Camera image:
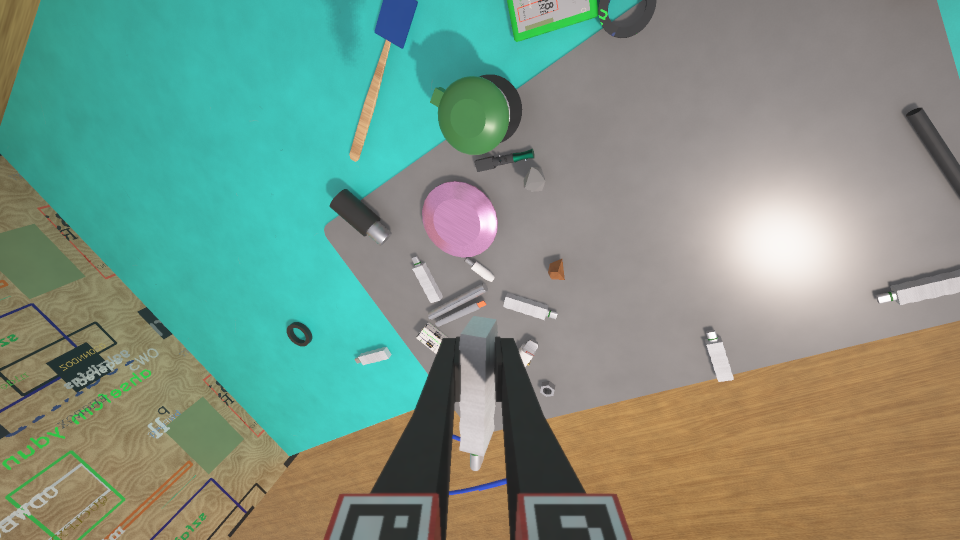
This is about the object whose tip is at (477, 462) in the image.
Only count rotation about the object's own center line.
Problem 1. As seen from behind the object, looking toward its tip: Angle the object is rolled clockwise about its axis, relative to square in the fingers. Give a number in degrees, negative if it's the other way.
17
